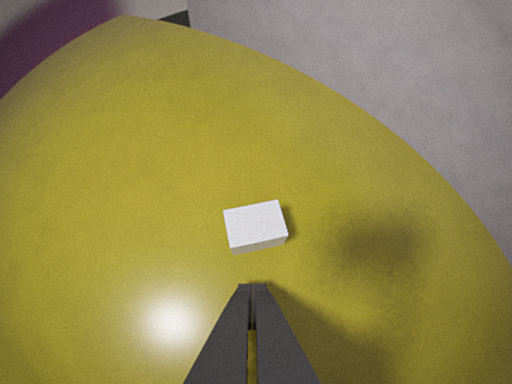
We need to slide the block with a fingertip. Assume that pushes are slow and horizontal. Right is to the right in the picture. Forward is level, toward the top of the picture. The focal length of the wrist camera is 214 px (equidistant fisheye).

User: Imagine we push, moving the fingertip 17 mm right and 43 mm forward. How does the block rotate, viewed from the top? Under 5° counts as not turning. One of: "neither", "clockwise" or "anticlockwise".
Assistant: anticlockwise
